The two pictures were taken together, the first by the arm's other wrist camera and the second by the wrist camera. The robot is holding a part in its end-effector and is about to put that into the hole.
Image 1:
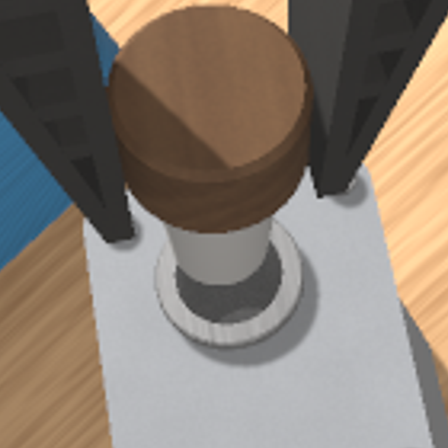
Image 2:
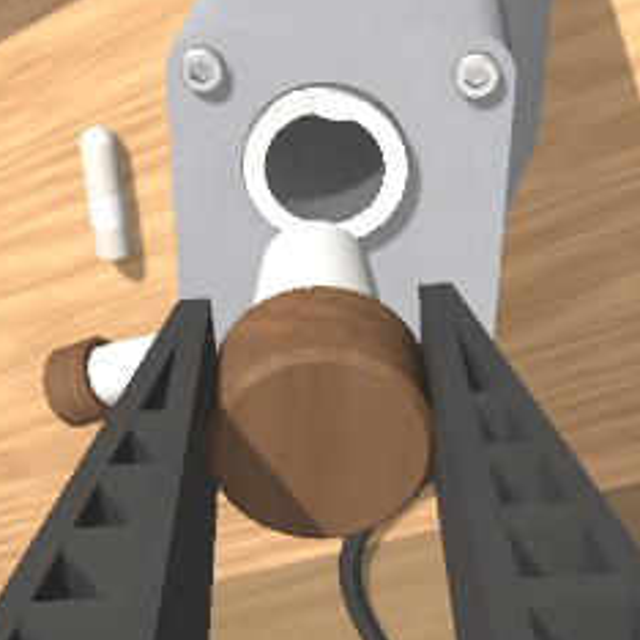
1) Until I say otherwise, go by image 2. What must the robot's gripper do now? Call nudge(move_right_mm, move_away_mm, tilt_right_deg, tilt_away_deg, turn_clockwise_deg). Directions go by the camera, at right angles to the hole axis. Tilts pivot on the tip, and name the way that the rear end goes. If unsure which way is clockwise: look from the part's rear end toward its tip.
nudge(-0.9, -4.0, -5, 2, 0)
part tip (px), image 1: (219, 241)
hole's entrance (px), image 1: (228, 273)
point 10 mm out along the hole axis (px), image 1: (222, 249)
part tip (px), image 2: (315, 269)
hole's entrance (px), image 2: (324, 169)
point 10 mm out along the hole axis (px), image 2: (319, 199)
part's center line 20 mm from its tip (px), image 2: (318, 346)
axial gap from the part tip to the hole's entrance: 22.8 mm
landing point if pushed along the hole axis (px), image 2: (326, 195)
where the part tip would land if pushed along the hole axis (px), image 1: (234, 295)
